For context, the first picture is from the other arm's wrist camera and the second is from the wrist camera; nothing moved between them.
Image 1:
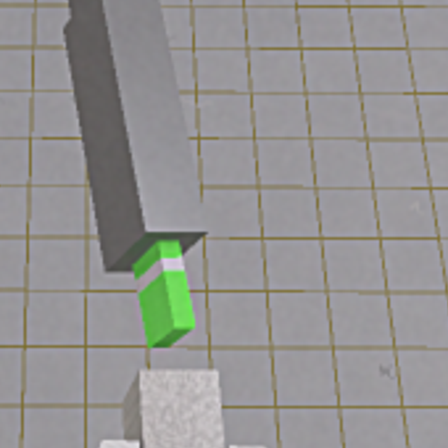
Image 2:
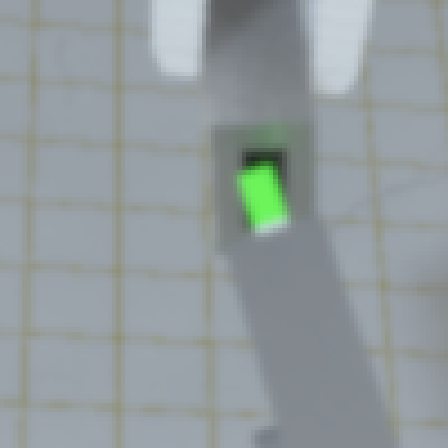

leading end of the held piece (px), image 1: (171, 338)
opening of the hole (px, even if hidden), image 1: (167, 386)
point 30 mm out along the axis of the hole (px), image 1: (152, 149)
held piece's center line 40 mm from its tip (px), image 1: (113, 34)
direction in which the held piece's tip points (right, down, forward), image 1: [0.15, 0.91, -0.38]
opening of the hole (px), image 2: (264, 190)
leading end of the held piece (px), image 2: (266, 203)
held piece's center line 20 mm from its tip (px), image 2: (319, 372)
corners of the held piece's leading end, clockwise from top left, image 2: (238, 174), (269, 163), (292, 232), (262, 242)
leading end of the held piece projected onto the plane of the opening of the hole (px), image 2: (261, 165)
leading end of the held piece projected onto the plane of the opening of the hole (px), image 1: (174, 380)
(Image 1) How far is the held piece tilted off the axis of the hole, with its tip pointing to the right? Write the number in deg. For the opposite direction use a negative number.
+7
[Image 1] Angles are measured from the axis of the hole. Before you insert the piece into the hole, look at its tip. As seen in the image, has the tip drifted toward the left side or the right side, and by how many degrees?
The right side, 7 degrees
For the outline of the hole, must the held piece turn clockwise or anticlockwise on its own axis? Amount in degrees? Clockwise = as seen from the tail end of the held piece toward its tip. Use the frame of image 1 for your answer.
clockwise, 15°
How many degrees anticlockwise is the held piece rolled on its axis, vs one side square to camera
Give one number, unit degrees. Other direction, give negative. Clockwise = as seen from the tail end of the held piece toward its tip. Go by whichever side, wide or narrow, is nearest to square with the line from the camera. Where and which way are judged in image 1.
+28
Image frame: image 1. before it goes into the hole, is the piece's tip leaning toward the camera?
no
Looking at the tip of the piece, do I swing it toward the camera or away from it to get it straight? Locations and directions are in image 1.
Toward
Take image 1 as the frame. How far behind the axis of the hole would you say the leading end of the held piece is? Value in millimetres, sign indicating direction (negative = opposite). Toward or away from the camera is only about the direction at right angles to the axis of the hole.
-2.5
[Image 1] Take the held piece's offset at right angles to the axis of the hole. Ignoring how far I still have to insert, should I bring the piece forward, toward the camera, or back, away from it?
I should bring it back.
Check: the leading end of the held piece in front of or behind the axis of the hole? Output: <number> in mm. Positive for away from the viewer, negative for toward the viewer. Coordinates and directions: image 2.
-2.7
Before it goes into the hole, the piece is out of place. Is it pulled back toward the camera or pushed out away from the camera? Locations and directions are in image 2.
Pulled back
